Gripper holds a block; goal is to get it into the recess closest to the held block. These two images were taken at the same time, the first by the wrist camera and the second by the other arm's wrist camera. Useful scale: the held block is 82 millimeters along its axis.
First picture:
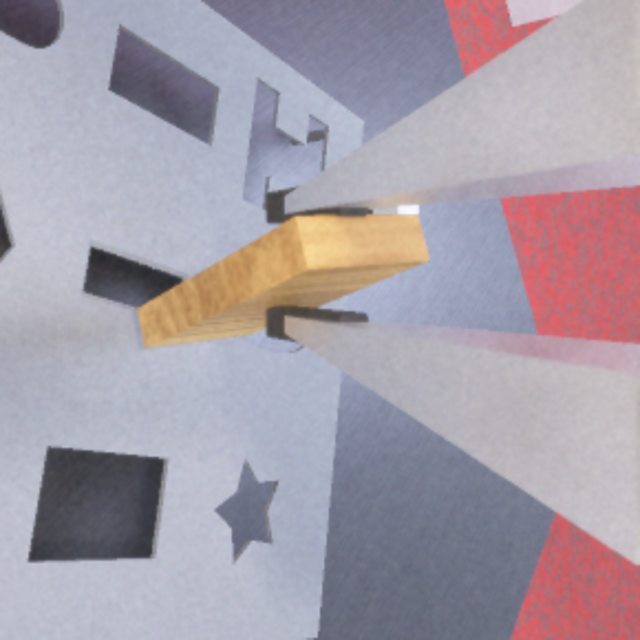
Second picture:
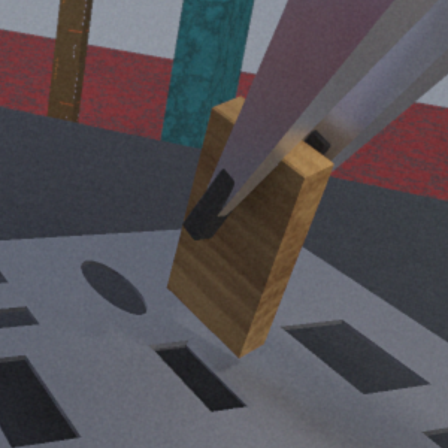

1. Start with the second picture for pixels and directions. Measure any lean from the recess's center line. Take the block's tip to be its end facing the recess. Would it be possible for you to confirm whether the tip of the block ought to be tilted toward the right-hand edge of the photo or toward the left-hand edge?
It ought to be tilted toward the right-hand edge.

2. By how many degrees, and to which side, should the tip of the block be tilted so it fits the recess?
4° to the right

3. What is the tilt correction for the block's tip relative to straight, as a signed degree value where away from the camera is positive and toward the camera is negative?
-21°

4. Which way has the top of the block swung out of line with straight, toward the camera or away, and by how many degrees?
Toward the camera, 21°

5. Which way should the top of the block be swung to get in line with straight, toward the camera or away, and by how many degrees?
Away from the camera, 21°

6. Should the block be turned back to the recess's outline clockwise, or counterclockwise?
clockwise

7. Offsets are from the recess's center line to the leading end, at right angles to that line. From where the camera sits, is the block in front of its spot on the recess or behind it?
behind

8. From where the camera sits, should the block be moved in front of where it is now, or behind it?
in front

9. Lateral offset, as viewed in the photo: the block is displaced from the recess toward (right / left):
Right

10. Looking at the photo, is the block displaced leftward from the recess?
No
